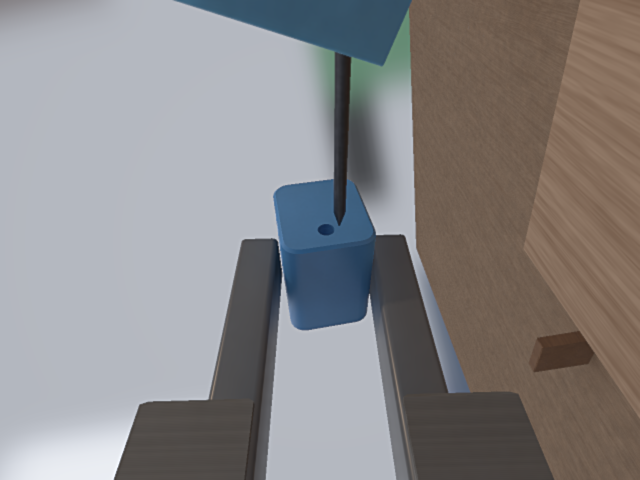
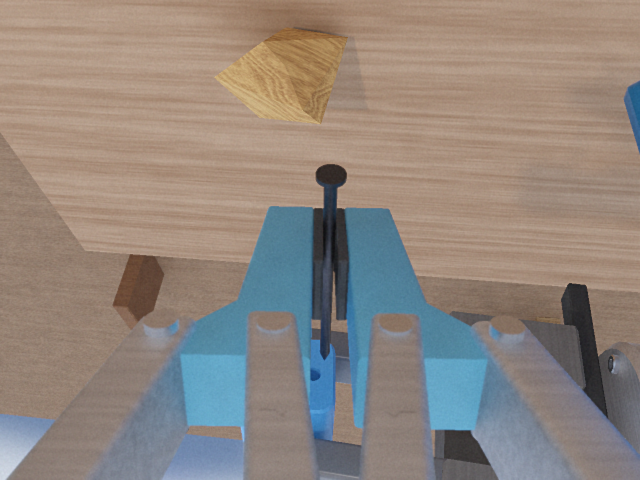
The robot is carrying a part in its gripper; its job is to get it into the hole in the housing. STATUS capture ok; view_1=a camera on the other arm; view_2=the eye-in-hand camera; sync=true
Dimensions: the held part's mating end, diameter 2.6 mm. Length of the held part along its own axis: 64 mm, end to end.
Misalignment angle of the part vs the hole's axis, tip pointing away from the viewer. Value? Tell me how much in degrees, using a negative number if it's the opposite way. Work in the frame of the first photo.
0
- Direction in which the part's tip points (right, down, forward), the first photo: [0.02, 0.72, 0.70]
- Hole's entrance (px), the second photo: x=313, y=374
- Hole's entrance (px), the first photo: x=326, y=229
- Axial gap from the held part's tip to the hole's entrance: 3.3 mm
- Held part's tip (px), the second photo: x=324, y=359
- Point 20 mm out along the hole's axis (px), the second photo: x=314, y=331
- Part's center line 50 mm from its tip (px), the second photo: x=329, y=227
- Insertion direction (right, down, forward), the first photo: [0.02, 0.71, 0.70]
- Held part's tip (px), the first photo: x=339, y=225

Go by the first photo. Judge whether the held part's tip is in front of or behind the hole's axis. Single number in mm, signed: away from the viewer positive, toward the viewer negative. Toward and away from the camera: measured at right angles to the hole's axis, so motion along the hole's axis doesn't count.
-2.3
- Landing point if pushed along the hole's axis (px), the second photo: x=324, y=366
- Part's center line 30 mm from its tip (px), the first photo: x=342, y=89
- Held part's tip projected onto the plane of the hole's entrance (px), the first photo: x=339, y=236
